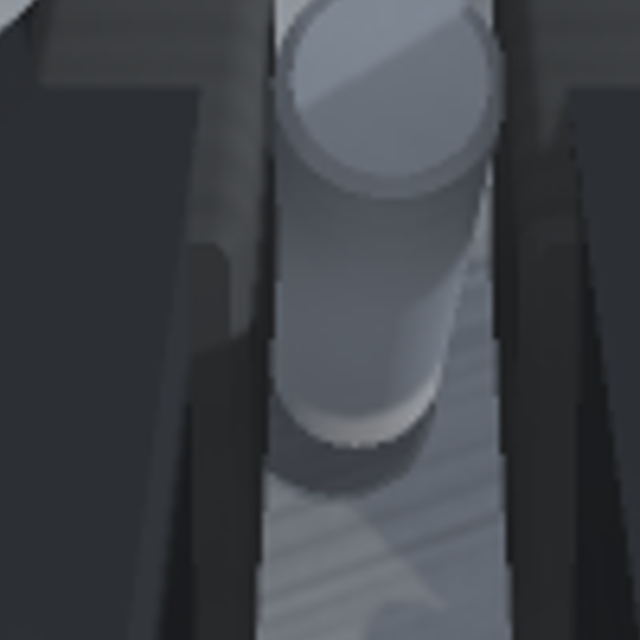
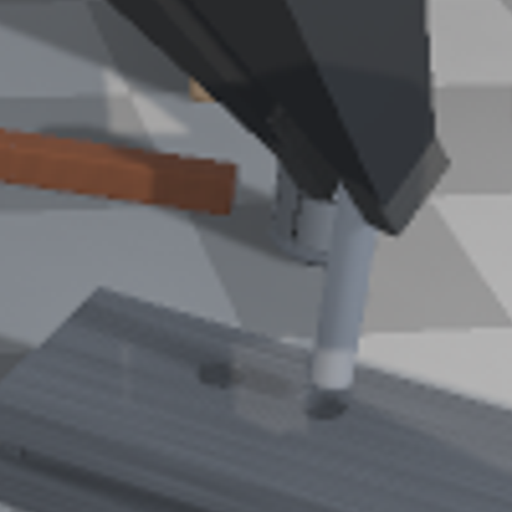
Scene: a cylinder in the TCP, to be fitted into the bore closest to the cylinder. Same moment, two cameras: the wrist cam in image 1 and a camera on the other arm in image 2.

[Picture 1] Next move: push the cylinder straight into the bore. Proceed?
Not yet. Swing the cylinder's top 2° toward the top of the picture, pivoting on its leading end. Shift the cylinder 1 mm to the left. Then slide it straight in.
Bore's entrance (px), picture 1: (331, 399)
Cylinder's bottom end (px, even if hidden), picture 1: (355, 364)
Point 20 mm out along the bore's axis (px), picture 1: (324, 287)
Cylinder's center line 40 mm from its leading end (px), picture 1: (384, 130)
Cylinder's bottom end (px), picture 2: (331, 380)
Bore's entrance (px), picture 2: (320, 405)
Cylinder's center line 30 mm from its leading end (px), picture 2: (356, 215)
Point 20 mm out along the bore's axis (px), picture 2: (337, 296)
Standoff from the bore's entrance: 5 mm
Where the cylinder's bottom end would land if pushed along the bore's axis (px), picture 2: (327, 407)
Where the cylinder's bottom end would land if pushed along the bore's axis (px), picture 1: (356, 390)
